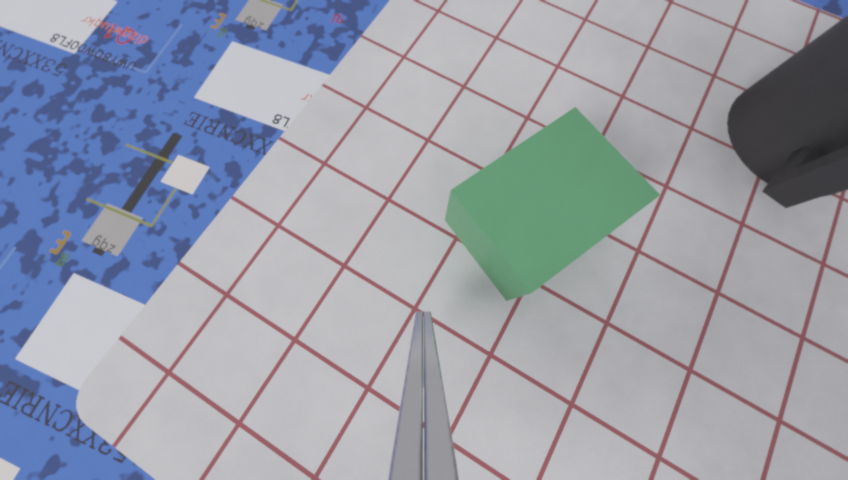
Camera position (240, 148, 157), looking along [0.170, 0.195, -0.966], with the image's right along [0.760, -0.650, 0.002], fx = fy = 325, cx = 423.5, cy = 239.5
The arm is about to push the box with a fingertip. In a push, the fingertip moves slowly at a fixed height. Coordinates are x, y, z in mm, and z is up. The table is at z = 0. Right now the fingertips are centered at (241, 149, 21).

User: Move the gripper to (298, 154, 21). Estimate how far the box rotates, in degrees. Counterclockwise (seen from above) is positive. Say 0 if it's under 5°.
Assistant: 0

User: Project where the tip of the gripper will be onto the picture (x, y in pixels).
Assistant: (516, 226)

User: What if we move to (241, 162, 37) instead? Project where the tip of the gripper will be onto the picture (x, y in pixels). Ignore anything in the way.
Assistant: (400, 294)
